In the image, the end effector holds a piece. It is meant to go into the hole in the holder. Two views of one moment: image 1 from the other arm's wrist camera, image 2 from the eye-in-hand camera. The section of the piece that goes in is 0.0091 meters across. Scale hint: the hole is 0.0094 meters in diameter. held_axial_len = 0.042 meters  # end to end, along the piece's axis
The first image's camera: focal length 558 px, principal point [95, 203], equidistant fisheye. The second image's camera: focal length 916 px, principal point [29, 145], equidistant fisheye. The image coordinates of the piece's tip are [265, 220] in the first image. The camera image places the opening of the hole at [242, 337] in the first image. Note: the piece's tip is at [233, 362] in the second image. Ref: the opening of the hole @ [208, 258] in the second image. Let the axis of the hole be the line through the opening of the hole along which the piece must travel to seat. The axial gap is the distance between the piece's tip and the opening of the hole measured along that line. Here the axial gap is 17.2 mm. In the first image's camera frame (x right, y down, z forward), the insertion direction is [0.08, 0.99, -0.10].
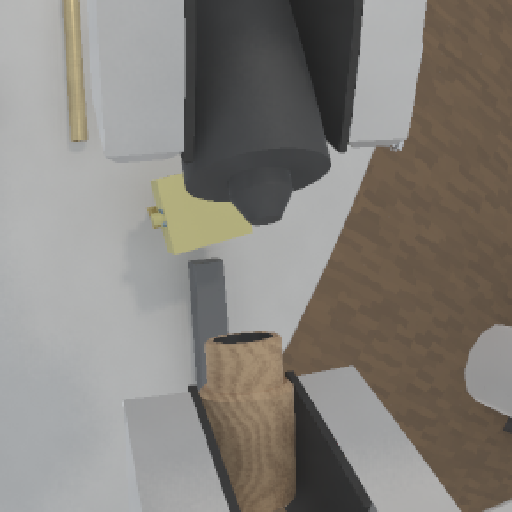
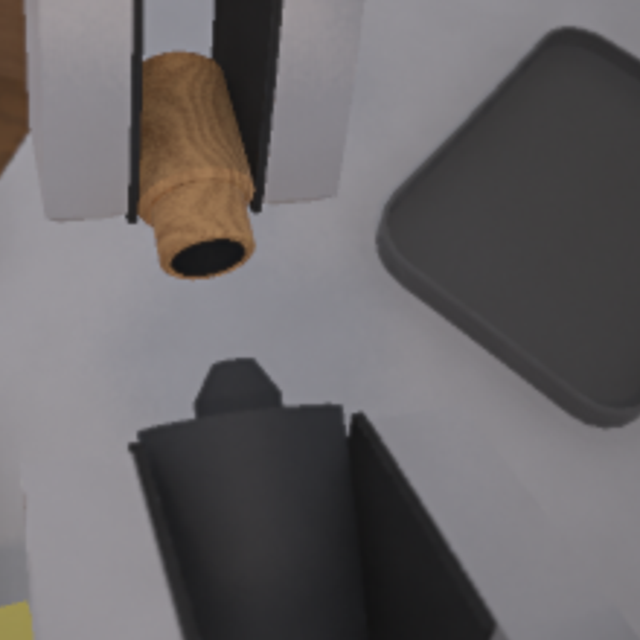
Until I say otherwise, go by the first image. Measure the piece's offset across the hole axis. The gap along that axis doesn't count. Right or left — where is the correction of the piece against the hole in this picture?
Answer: Left

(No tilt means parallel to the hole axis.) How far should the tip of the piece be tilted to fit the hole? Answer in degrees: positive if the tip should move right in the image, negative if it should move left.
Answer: -2°

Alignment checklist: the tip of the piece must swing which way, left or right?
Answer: left

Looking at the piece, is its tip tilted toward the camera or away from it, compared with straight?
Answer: toward

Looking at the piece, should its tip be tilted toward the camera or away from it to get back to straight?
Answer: away

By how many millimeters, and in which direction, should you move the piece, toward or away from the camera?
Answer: 8 mm away from the camera

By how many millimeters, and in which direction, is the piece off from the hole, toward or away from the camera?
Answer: 8 mm toward the camera

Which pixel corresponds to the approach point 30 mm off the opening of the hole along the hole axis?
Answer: [224, 144]

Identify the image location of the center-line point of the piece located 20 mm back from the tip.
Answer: [242, 93]

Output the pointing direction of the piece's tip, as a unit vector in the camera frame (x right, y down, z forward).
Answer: [0.07, 0.95, -0.31]

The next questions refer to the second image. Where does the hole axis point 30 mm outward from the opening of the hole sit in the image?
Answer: [255, 499]

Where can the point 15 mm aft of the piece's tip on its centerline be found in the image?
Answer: [248, 505]

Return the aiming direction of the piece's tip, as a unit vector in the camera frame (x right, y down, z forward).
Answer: [-0.06, -0.91, 0.40]

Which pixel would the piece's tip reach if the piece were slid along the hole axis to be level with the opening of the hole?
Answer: [203, 220]

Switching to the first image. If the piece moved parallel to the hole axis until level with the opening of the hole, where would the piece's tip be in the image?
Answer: [275, 343]

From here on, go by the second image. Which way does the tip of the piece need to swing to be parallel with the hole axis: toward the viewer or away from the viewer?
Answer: away

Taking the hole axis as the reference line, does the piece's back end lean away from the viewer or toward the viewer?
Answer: away
